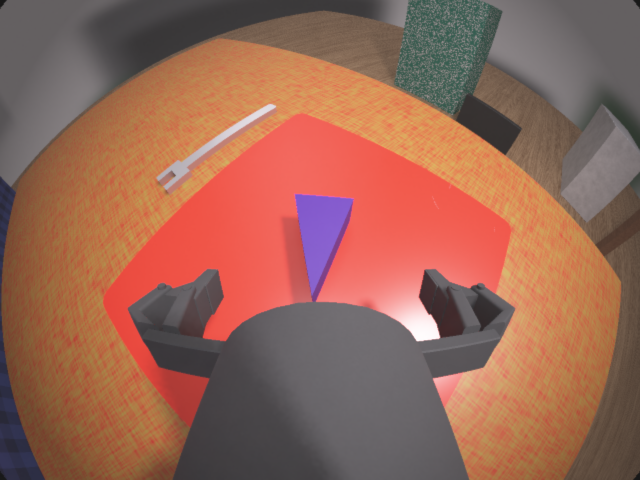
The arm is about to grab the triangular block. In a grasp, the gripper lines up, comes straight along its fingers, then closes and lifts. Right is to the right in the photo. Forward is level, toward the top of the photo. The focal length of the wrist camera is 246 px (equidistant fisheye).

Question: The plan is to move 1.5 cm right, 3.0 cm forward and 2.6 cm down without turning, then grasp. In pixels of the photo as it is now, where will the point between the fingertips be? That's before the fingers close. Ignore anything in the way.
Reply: (344, 254)

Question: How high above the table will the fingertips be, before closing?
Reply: 2.5 cm

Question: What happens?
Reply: It's held firmly, and lifts cleanly.

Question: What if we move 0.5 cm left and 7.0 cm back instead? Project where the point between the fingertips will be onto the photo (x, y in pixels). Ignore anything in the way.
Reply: (310, 424)

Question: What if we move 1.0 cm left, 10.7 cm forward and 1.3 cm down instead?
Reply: (307, 159)
